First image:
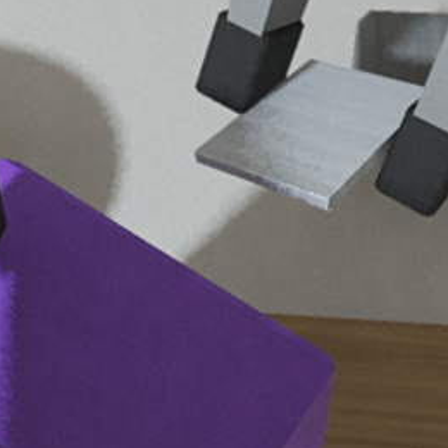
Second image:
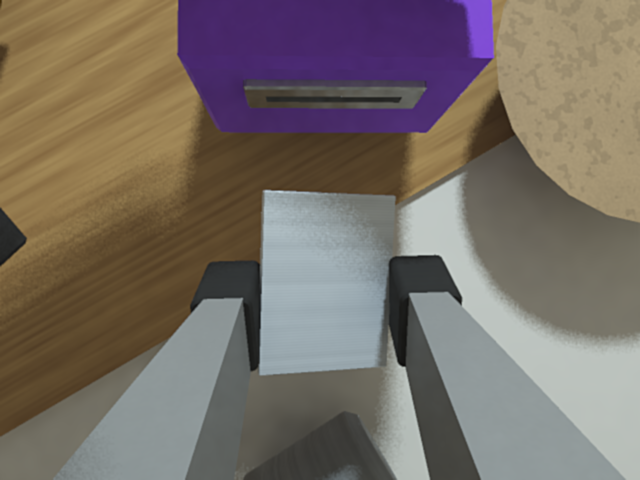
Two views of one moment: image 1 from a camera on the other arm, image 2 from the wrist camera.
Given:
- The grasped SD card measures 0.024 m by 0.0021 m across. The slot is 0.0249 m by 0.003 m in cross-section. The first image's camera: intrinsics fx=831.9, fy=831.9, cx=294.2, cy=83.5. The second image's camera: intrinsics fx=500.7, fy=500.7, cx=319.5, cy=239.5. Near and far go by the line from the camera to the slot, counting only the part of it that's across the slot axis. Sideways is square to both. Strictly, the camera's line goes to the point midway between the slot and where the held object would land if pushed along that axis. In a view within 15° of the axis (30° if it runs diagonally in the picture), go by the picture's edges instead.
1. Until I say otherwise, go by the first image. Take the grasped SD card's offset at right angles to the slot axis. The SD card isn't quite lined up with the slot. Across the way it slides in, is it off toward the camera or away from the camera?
toward

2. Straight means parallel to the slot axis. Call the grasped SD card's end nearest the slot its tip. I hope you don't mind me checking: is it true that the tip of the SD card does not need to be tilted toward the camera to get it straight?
Yes

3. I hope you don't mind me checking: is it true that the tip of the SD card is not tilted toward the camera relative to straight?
No

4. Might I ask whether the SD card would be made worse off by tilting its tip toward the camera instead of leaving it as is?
Yes

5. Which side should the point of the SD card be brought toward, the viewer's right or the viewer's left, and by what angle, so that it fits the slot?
The viewer's right, 6°
